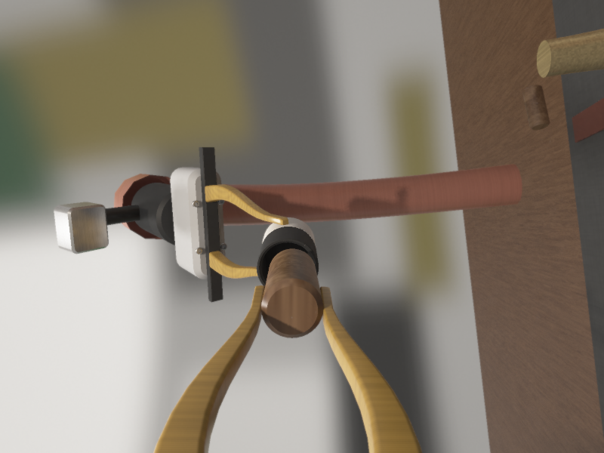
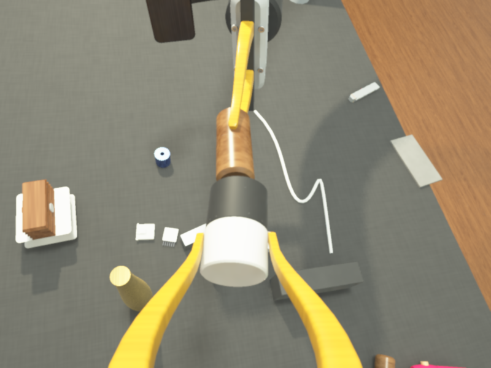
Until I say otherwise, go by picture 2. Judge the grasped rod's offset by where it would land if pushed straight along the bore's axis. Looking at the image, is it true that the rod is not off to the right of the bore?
Yes
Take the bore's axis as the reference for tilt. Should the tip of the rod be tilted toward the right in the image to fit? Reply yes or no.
no
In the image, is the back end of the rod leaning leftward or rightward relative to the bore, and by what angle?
Leftward, 5°
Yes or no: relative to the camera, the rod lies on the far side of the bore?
Yes
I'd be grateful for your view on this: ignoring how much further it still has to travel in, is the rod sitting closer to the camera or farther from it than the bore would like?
farther
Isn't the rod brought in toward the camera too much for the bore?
No
